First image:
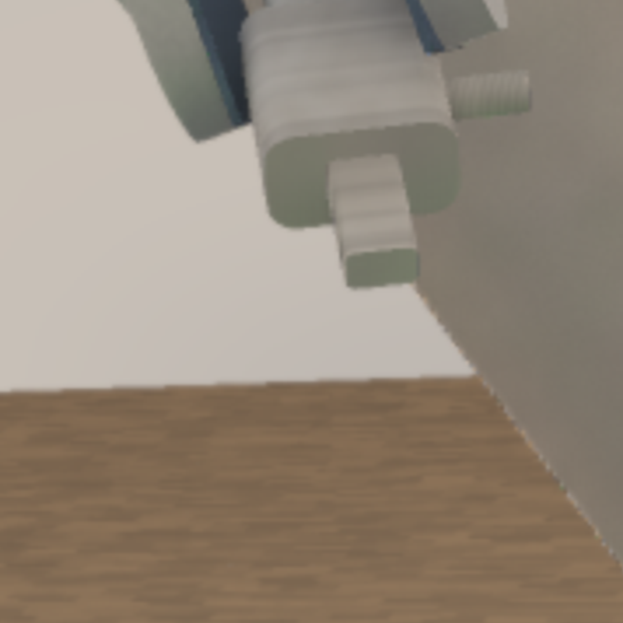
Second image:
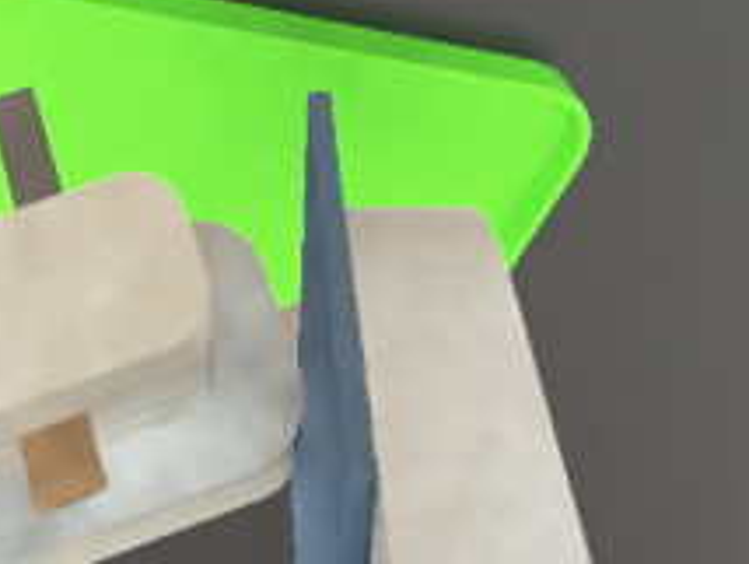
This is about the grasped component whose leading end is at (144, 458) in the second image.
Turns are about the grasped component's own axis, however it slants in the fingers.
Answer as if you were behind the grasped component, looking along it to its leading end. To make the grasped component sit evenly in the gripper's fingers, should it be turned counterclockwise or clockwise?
Clockwise

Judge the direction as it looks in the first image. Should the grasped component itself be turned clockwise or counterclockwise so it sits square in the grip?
Counterclockwise

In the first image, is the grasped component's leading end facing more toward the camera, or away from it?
Toward
